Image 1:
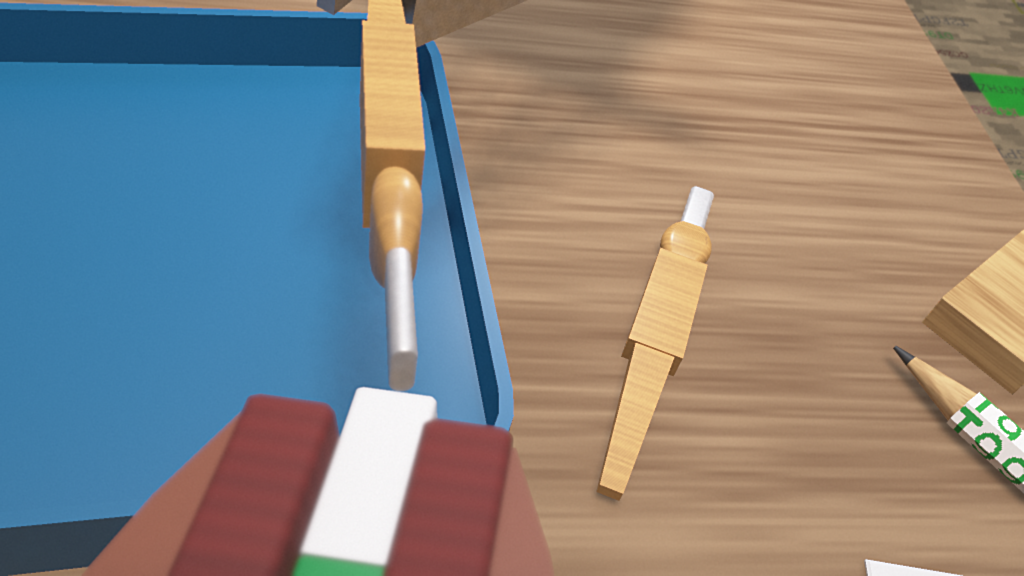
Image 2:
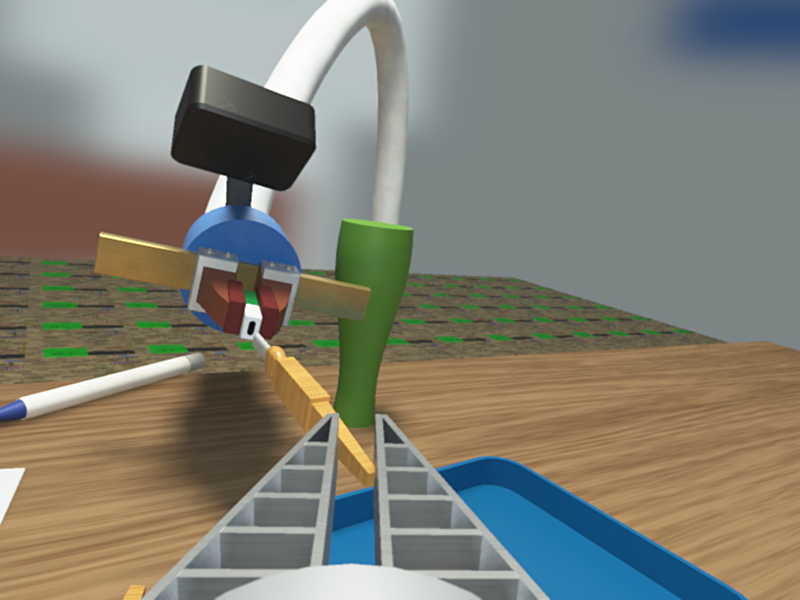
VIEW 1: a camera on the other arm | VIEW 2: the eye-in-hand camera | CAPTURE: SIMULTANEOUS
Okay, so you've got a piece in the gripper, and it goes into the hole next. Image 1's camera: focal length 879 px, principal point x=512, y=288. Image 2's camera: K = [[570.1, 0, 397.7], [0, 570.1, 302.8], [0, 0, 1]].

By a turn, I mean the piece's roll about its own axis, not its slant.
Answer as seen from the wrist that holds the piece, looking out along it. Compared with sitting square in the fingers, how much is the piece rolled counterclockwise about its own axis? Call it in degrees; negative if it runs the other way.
-9
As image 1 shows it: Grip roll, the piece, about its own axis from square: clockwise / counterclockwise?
counterclockwise
